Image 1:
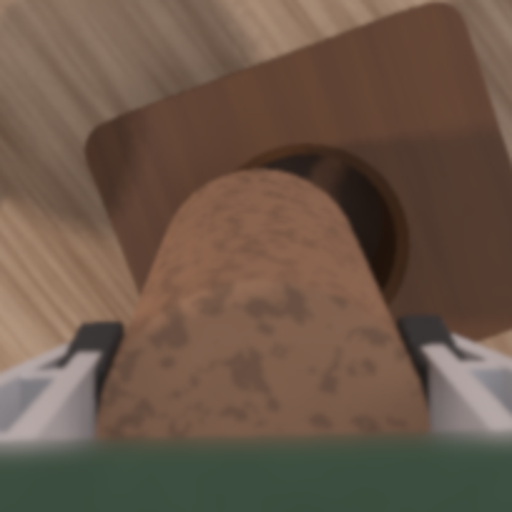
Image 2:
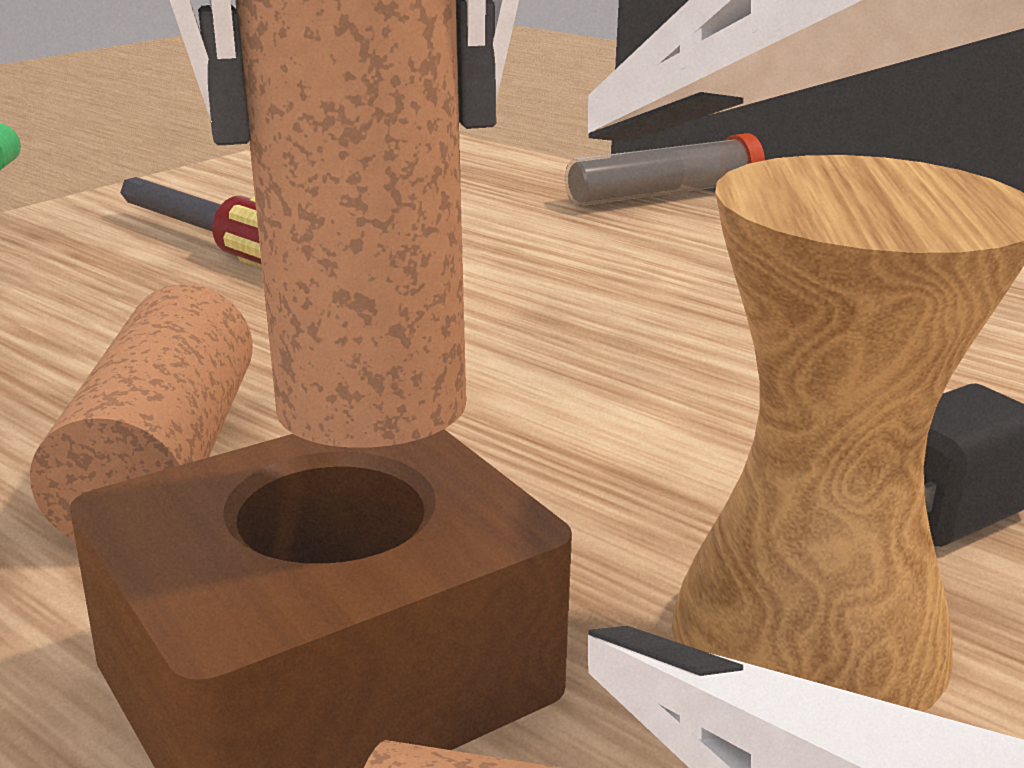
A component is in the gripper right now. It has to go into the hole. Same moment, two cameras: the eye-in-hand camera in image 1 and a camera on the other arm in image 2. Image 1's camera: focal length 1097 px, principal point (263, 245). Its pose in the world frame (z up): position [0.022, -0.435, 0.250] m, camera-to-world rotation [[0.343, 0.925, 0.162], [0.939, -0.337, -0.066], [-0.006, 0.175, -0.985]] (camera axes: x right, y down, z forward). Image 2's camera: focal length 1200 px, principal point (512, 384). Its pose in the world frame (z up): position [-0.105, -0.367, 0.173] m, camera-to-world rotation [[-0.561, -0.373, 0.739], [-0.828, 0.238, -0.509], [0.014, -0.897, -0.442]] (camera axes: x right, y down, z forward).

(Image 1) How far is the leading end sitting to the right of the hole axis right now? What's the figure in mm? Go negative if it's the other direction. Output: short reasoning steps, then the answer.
Leading end at (259, 268), hole at (305, 247)
Gap along the axis ≈ 18.0 mm
Pushed straight in, it lands at (260, 248)
Its miss has a component of 45.1 px to the left
Scale that way ≈ 5.82 px/mm
Offset = 45.1 / 5.82 = 7.7 mm
So: -7.7

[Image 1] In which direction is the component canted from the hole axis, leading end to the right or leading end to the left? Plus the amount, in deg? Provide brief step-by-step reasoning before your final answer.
Leading end at (259, 268)
50 mm back along its center line: (261, 371)
If it were straight, that would be at (255, 356)
The difference has a component of 6.3 px to the right
At about 9.01 px/mm, that's 6.3 / 9.01 = 0.7 mm
Its tail end leans asin(0.7 / 50) = 1° that way, so its leading end points to the left
So: 1° left

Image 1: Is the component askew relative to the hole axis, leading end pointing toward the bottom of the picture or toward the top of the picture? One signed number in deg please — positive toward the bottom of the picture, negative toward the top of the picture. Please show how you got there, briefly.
Leading end at (259, 268)
50 mm back along its center line: (261, 371)
If it were straight, that would be at (255, 356)
The difference has a component of 14.9 px toward the bottom of the picture
At about 8.7 px/mm, that's 14.9 / 8.7 = 1.7 mm
Its tail end leans asin(1.7 / 50) = 2° that way, so its leading end points toward the top of the picture
So: -2

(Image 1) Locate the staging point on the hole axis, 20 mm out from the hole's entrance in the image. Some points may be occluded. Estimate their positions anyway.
(309, 270)

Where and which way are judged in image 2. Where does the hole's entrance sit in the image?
(330, 503)

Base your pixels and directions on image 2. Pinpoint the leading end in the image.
(372, 404)

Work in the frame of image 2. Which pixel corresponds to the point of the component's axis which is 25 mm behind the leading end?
(363, 259)

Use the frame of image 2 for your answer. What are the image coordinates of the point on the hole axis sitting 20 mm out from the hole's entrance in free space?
(324, 398)

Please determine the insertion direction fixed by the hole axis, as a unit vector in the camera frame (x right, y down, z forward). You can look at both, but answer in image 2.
[-0.01, 0.90, 0.44]

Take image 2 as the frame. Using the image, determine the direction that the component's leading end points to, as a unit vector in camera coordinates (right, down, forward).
[0.01, 0.91, 0.41]

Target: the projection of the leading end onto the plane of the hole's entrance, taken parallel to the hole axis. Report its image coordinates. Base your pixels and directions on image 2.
(376, 497)

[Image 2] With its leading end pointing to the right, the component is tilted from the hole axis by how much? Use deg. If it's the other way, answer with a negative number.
1
